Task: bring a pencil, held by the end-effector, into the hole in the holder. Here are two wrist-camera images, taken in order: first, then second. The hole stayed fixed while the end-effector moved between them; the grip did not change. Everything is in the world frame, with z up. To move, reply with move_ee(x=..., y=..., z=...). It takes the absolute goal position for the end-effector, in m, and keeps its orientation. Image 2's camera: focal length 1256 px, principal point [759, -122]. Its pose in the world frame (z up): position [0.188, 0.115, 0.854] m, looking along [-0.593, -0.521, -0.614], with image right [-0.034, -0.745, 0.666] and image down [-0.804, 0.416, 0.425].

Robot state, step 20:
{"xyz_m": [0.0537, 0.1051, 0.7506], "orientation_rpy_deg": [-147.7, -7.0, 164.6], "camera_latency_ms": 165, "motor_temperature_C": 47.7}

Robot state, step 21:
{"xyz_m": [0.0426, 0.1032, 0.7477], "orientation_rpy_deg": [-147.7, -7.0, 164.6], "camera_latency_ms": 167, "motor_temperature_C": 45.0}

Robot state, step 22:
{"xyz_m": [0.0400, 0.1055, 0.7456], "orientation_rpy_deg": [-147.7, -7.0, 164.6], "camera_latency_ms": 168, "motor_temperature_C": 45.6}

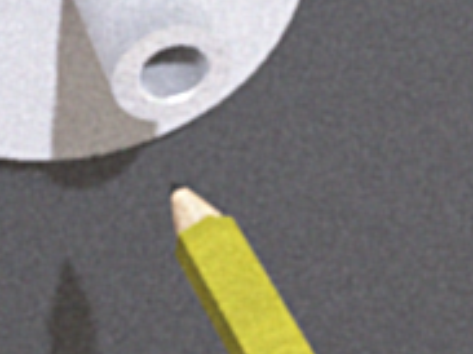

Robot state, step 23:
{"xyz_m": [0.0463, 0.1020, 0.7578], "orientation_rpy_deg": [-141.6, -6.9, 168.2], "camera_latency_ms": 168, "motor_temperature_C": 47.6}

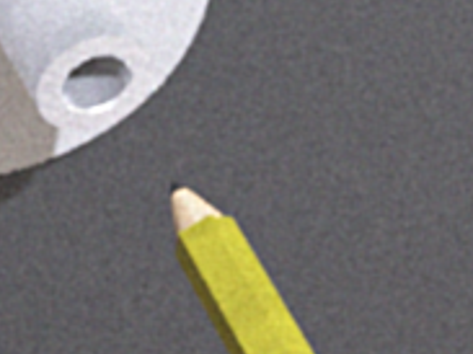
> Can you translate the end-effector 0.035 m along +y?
move_ee(x=0.0463, y=0.1370, z=0.7578)
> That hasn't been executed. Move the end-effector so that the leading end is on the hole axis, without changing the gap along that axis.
move_ee(x=0.0479, y=0.1033, z=0.7578)
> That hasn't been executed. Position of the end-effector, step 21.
[0.0426, 0.1032, 0.7477]
